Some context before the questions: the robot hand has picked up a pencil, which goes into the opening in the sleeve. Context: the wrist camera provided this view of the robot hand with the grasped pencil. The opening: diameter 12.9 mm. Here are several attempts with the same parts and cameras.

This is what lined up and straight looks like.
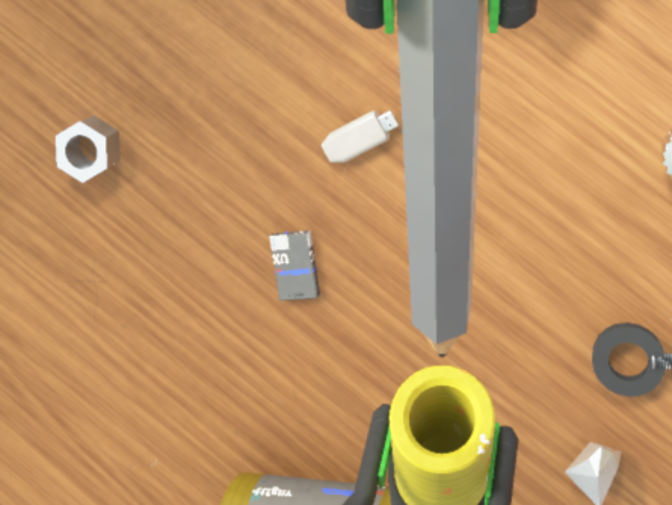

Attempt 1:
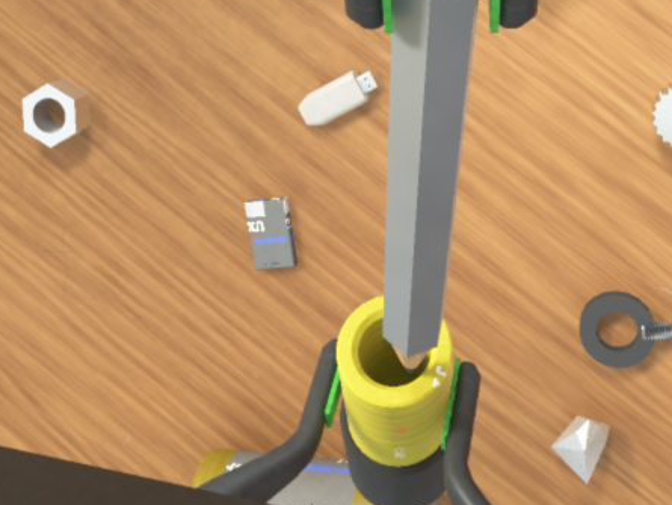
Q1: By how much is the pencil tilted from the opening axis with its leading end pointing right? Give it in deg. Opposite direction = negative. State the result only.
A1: -3
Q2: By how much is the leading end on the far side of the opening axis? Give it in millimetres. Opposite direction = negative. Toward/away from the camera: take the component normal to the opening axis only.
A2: -4.3
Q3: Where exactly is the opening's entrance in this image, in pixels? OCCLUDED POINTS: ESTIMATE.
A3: (394, 347)
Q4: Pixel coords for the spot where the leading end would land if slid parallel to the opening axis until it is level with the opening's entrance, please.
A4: (410, 370)

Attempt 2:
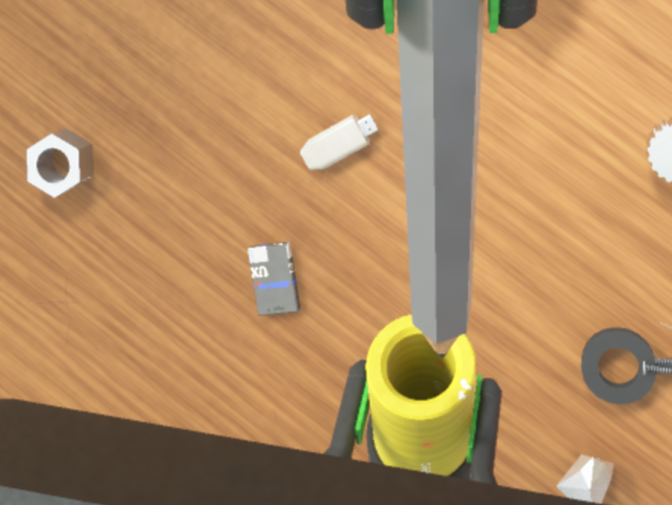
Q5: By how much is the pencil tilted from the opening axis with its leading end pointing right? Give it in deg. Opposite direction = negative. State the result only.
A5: 0
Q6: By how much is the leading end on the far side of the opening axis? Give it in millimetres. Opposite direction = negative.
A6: -4.2
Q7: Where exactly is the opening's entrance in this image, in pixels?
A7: (421, 363)
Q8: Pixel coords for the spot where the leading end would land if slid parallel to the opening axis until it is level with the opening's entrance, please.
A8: (442, 385)

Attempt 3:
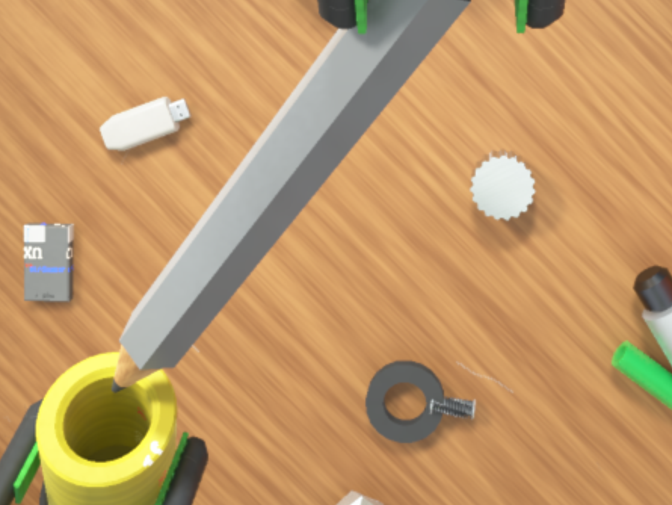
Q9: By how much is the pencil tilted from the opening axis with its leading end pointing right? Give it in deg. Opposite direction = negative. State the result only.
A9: -22
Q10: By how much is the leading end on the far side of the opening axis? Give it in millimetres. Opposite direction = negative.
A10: 3.6
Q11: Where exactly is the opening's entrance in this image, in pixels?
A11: (108, 415)
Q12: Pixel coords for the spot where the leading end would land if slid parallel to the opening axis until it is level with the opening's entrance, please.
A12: (115, 390)

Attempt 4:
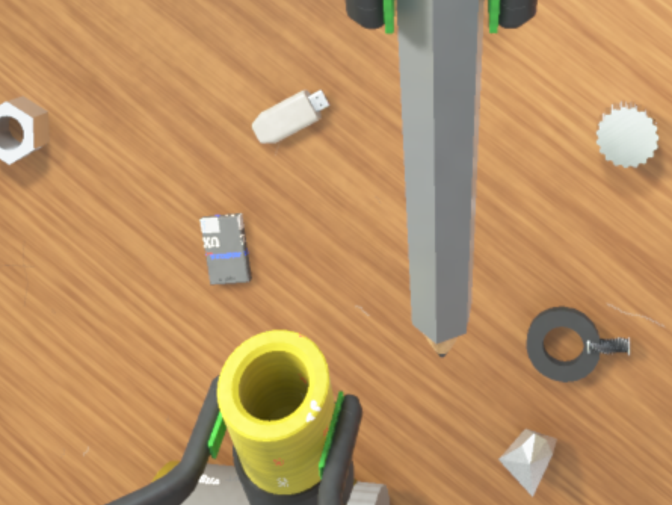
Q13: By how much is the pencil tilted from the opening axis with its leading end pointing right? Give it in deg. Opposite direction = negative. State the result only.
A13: 0
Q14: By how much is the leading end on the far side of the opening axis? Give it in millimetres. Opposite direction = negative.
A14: -6.5
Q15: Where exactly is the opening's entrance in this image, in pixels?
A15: (273, 382)
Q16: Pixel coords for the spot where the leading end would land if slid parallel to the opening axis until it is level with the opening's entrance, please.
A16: (442, 383)

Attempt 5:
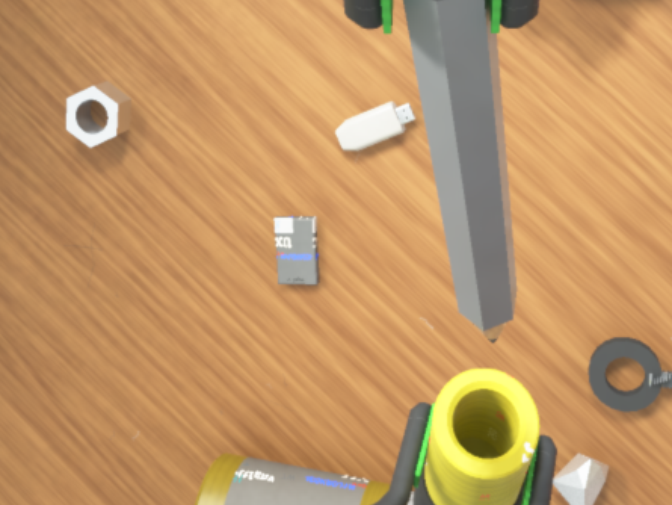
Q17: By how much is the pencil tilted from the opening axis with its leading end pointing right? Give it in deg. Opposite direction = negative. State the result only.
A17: 9
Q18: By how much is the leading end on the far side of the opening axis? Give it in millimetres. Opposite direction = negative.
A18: 4.1
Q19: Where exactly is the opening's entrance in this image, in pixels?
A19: (486, 420)
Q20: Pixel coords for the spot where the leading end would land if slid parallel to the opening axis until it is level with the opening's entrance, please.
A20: (479, 395)

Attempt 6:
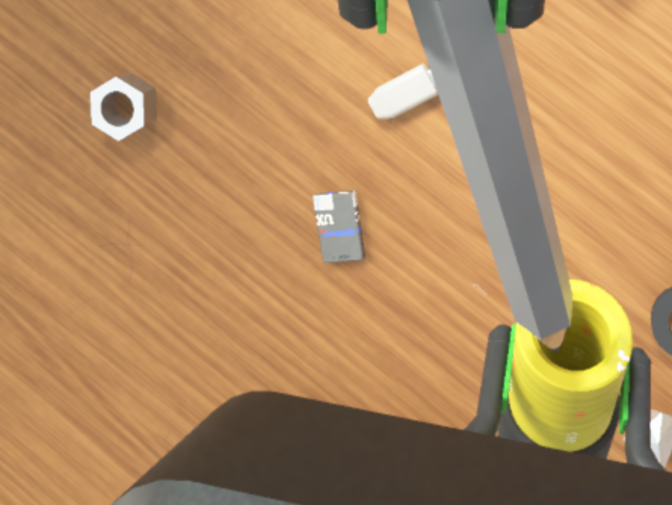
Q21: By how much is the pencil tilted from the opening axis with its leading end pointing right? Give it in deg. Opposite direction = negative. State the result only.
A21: 11
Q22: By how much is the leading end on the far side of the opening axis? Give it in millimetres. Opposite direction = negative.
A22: -4.0
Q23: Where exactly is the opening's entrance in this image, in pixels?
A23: (574, 331)
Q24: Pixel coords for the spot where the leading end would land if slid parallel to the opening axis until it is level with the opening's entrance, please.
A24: (555, 350)

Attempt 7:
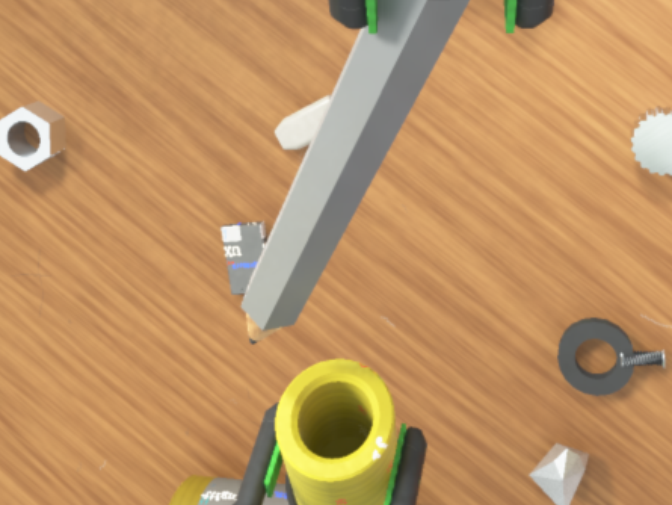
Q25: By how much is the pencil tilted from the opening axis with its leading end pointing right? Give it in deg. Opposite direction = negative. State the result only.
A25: -19
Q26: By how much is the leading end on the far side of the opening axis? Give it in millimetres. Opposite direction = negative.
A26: 12.9
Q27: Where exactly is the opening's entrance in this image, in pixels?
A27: (335, 416)
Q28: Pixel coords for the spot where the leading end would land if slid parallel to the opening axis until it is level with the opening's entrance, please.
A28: (259, 365)
